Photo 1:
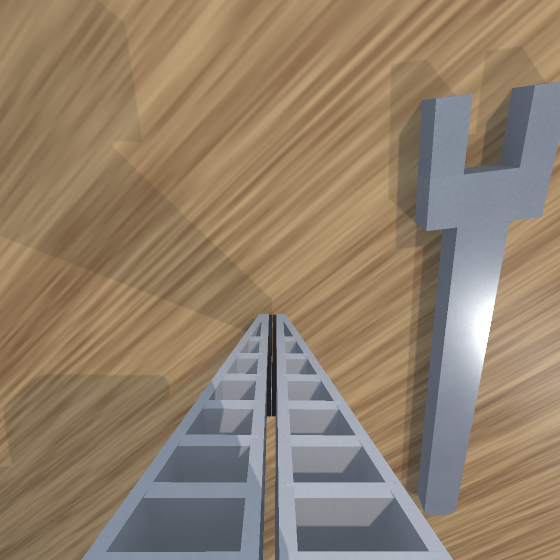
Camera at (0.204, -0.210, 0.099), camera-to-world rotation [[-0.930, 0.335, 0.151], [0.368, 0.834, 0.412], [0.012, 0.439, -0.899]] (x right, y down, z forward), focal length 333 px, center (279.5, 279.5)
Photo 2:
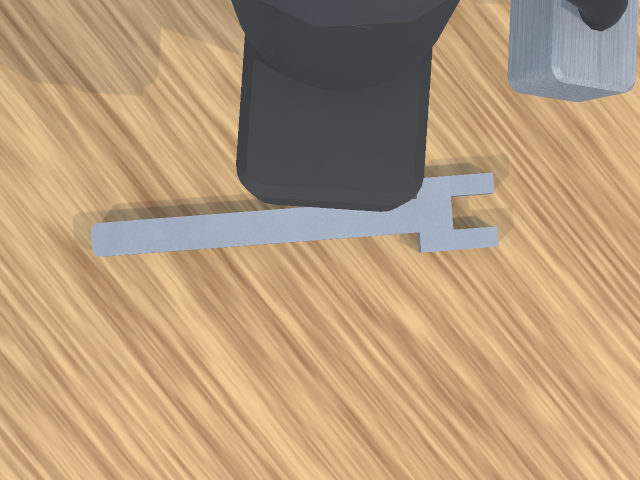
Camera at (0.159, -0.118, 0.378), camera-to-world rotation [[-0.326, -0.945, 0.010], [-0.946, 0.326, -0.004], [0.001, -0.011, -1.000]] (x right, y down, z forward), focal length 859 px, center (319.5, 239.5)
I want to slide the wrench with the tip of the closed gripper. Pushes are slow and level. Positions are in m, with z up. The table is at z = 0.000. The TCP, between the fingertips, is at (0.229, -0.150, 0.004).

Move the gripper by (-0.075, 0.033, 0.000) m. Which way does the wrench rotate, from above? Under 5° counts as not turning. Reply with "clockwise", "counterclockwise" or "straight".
clockwise

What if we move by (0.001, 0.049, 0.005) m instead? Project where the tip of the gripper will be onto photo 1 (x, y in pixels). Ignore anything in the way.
(317, 436)

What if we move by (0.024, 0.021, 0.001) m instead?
(233, 394)

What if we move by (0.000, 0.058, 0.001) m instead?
(325, 440)
